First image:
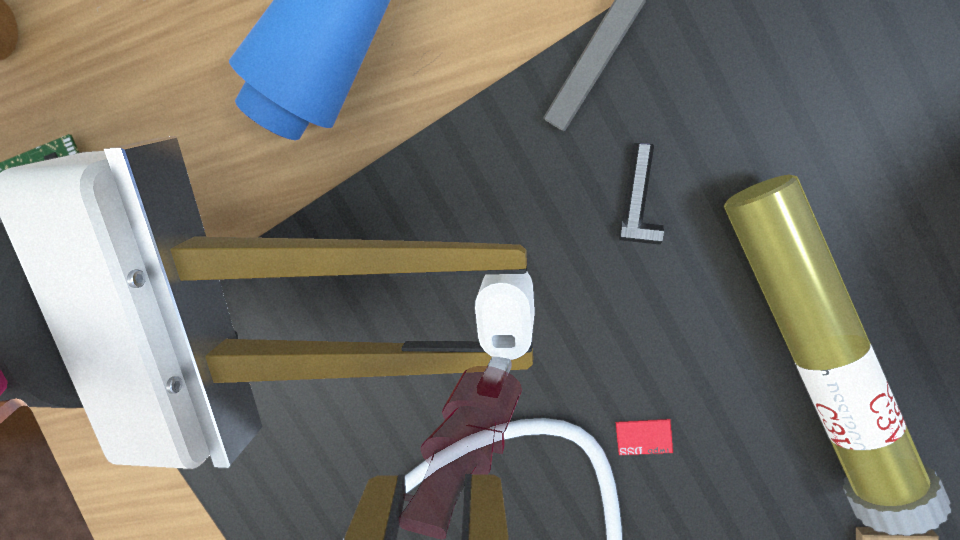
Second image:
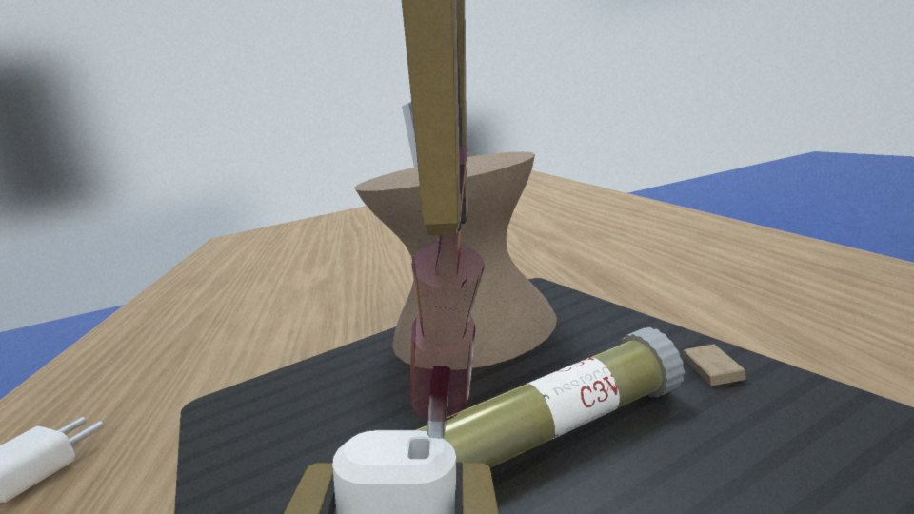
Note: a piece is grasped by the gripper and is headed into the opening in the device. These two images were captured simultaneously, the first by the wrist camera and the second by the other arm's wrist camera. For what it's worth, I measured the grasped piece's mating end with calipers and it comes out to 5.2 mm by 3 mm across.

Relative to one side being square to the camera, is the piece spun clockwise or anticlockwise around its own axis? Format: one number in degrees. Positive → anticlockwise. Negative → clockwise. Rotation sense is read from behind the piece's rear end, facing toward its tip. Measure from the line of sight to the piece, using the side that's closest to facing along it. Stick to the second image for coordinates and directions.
-3
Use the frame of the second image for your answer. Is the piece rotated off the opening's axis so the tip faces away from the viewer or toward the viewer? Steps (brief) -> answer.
If it were straight, the piece would be seen about 55° from end-on
It's seen about 45° from end-on
Its rear end leans 55 - 45 = 10° toward the viewer, so its tip points away from the viewer
So: Away
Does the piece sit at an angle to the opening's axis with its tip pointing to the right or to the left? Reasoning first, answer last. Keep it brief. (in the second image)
Tip at (437, 427)
30 mm back along its center line: (446, 281)
If it were straight, that would be at (435, 267)
The difference has a component of 10.5 px to the right
At about 6.35 px/mm, that's 10.5 / 6.35 = 1.7 mm
Its rear end leans asin(1.7 / 30) = 3° that way, so its tip points to the left
So: Left
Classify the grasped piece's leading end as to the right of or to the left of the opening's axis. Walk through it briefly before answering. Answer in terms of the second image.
Tip at (437, 427), opening at (419, 447)
Gap along the axis ≈ 4.3 mm
Pushed straight in, it lands at (437, 448)
Its miss has a component of 18.2 px to the right
Scale that way ≈ 5.53 px/mm
Offset = 18.2 / 5.53 = 3.3 mm
So: Right
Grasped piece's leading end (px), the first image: (501, 362)
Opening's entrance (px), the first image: (503, 342)
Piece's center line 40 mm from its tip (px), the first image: (442, 485)
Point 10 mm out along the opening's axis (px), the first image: (499, 362)
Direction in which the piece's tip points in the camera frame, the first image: [0.32, -0.44, 0.84]
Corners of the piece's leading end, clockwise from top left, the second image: (430, 416), (446, 418), (444, 439), (426, 438)
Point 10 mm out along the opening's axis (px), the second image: (418, 398)
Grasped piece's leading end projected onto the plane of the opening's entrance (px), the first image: (503, 353)
